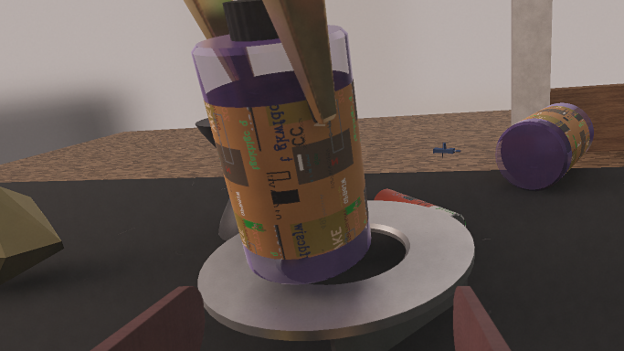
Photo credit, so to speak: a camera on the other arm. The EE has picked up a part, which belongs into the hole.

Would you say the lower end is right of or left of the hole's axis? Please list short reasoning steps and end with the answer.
Lower end at [310, 247], hole at [343, 249]
Gap along the axis ≈ 9.1 mm
Pushed straight in, it lands at [313, 265]
Its miss has a component of 31.9 px left
Scale that way ≈ 2.16 px/mm
Offset = 31.9 / 2.16 = 14.8 mm
So: left
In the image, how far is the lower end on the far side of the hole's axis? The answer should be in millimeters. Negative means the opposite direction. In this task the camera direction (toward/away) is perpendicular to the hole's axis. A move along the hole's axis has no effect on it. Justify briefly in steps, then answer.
Lower end at [310, 247], hole at [343, 249]
Gap along the axis ≈ 9.1 mm
Pushed straight in, it lands at [313, 265]
Its miss has a component of 11.3 px towards the camera
Scale that way ≈ 0.96 px/mm
Offset = 11.3 / 0.96 = 11.8 mm
So: -11.8
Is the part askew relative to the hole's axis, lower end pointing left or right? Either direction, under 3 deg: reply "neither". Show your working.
Lower end at [310, 247]
50 mm back along its center line: [290, 142]
If it were straight, that would be at [293, 137]
The difference has a component of 2.6 px left
At about 2.52 px/mm, that's 2.6 / 2.52 = 1.0 mm
Its rear end leans asin(1.0 / 50) = 1° that way, so its lower end points right
So: neither
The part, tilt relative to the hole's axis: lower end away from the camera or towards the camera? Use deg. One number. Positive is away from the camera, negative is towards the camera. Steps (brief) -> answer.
If it were straight, the part would be seen about 65° from end-on
It's seen about 57° from end-on
Its rear end leans 65 - 57 = 8° towards the camera, so its lower end points away from the camera
So: 8
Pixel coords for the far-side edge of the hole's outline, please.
[338, 225]
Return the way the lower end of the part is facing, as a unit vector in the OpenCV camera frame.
[0.09, 0.89, 0.44]
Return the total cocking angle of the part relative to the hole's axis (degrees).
8 deg
